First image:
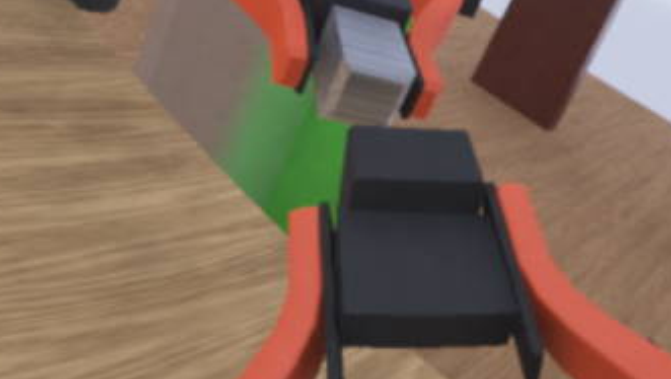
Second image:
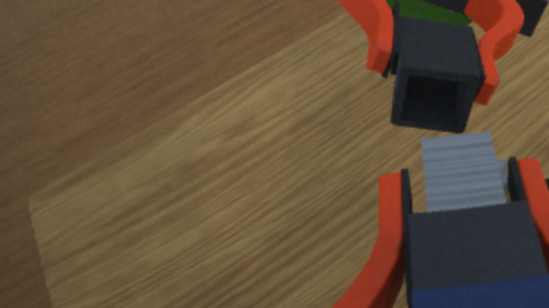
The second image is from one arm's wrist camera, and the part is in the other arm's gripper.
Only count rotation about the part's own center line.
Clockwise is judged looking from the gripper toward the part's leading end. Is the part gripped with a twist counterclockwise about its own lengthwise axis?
no

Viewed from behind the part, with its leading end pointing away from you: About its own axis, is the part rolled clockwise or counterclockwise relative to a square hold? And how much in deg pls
clockwise, 11.6 deg

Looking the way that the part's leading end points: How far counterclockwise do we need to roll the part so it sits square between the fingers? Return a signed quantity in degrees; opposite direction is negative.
11.6

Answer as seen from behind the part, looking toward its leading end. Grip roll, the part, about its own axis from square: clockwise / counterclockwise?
clockwise

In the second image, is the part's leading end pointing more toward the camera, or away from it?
toward
